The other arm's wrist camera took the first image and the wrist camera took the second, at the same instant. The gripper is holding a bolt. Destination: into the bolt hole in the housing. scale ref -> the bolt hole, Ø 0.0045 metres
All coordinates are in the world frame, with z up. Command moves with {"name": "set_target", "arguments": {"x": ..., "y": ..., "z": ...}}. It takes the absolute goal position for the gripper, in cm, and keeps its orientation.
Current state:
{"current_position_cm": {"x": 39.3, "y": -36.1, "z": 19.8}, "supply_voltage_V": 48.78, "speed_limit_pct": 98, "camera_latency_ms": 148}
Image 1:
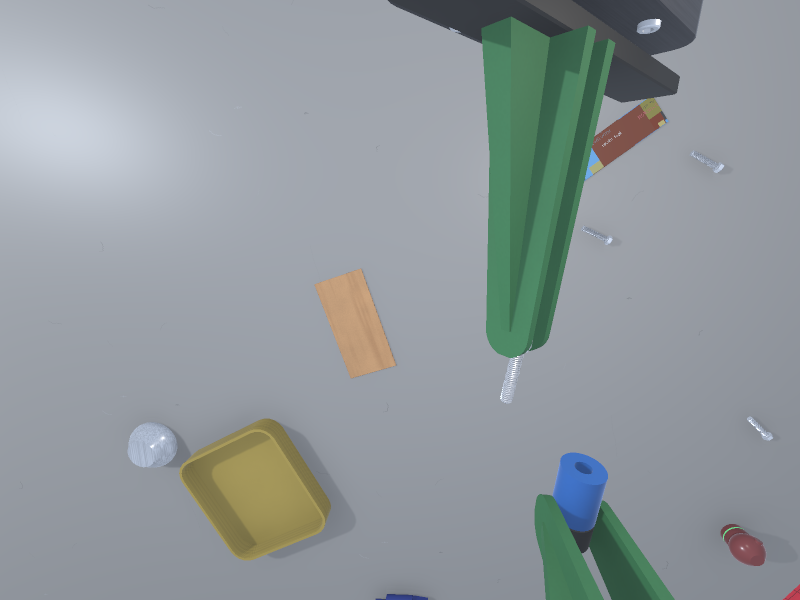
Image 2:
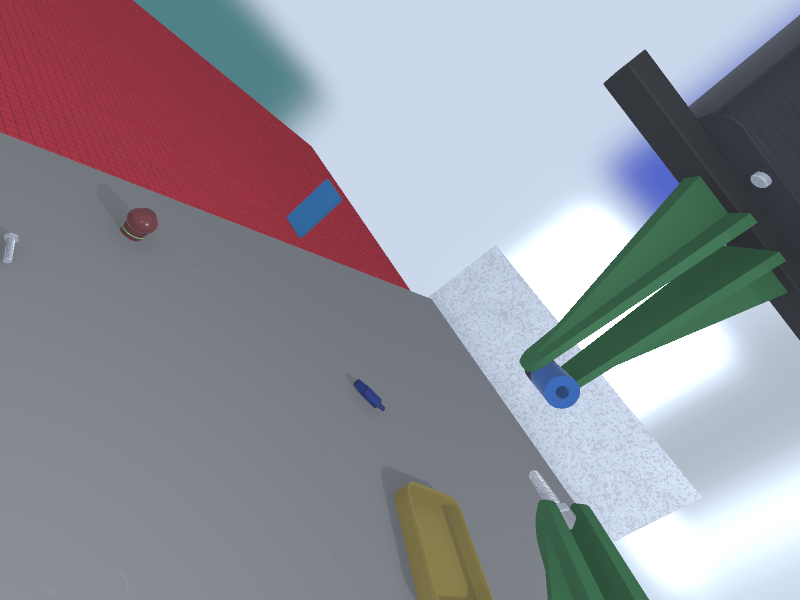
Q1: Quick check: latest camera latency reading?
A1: 148 ms
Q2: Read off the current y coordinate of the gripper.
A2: -36.1
